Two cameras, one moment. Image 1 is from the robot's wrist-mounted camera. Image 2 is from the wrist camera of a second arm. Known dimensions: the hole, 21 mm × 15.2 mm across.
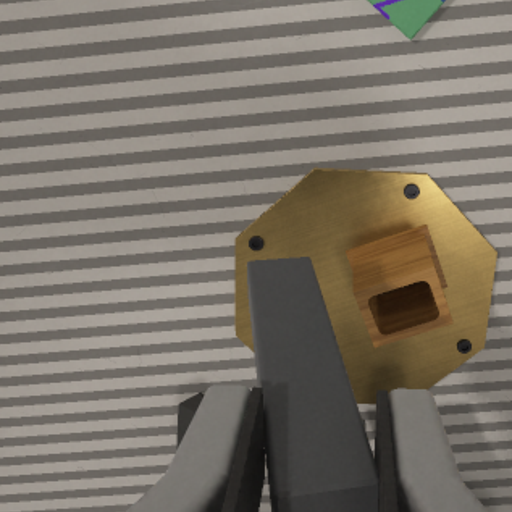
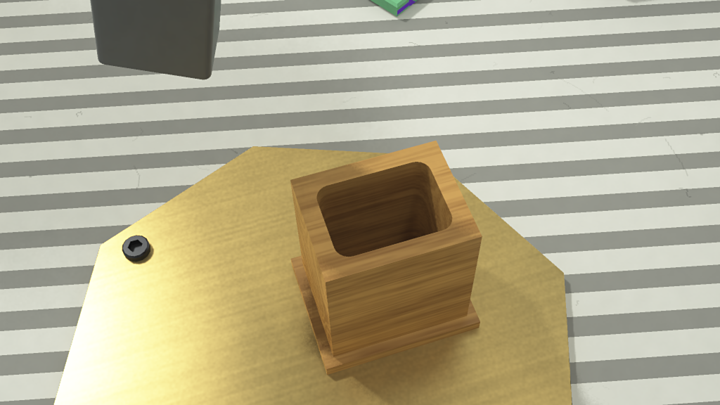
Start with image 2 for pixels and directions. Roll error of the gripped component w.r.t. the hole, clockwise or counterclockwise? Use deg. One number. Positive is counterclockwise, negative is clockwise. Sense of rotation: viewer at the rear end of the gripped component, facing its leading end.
-21

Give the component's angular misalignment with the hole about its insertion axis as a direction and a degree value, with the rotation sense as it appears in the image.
clockwise 21 deg

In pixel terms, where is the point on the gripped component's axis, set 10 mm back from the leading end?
(159, 4)

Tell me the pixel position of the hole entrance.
(383, 207)

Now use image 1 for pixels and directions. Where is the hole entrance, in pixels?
(403, 308)

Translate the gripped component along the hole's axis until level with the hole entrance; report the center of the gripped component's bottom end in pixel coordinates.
(285, 251)

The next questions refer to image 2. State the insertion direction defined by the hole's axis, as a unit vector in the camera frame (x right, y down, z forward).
[0.02, 0.56, 0.83]

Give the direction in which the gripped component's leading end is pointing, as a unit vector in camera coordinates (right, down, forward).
[-0.18, 0.48, 0.86]

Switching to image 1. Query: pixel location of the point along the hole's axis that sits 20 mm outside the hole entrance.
(409, 340)

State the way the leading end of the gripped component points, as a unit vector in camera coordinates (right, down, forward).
[-0.19, -0.38, 0.90]

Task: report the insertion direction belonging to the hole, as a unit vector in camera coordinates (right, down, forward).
[0.01, -0.32, 0.95]

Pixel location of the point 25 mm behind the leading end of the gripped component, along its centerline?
(289, 325)

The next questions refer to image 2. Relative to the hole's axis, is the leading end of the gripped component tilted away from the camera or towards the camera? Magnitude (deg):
7° away

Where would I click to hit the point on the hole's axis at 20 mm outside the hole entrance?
(384, 134)

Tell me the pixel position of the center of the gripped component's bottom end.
(160, 45)

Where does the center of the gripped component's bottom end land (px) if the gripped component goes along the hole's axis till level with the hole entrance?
(181, 116)

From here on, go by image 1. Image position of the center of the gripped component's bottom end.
(279, 276)

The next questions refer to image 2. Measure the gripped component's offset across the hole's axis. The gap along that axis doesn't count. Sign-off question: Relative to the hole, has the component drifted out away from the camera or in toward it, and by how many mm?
Out away from the camera, 27.4 mm

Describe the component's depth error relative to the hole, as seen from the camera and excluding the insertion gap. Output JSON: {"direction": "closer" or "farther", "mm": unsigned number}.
{"direction": "farther", "mm": 27.4}

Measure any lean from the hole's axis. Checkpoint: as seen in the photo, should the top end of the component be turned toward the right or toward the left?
left

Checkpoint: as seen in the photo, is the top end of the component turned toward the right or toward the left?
right
